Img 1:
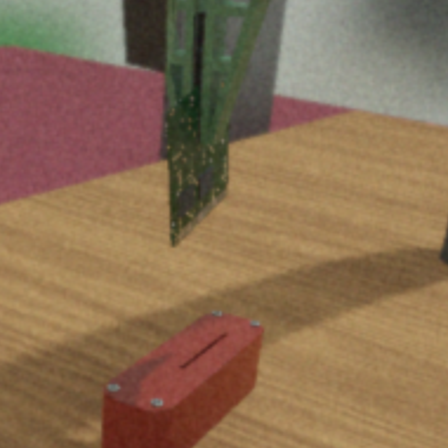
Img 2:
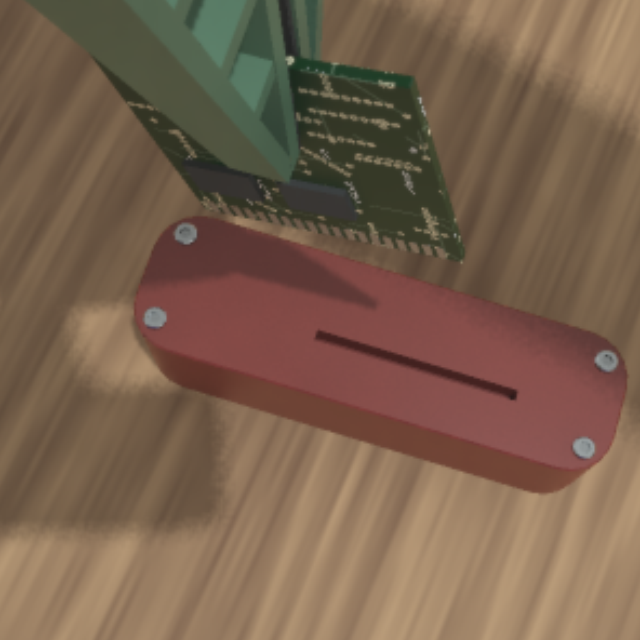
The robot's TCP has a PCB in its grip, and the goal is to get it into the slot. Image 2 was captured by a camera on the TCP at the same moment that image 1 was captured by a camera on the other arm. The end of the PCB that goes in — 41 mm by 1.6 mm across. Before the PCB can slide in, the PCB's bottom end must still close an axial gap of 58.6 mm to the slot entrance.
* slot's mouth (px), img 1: [204, 350]
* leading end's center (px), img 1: [200, 219]
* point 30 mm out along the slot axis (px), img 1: [212, 281]
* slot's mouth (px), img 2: [416, 365]
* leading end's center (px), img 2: [332, 231]
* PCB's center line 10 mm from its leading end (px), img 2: [316, 201]
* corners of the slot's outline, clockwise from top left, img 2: [317, 329], [518, 390], [515, 400], [314, 340]
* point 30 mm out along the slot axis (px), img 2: [431, 319]
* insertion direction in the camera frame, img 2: [-0.07, 0.24, 0.97]
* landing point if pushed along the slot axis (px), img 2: [328, 342]
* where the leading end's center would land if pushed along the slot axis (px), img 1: [186, 366]

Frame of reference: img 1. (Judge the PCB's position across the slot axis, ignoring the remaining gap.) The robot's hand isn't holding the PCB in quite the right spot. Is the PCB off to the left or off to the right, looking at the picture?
It's off to the left.

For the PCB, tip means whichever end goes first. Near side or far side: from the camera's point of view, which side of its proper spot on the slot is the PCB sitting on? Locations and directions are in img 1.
Near side

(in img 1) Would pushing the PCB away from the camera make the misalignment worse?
No

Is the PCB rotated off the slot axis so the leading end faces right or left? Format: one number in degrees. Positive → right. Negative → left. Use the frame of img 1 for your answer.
5

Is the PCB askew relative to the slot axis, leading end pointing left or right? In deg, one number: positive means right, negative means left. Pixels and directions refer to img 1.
5

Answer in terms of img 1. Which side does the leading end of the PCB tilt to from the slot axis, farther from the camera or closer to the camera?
farther

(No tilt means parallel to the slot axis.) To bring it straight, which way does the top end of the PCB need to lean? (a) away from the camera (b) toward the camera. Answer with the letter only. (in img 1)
a
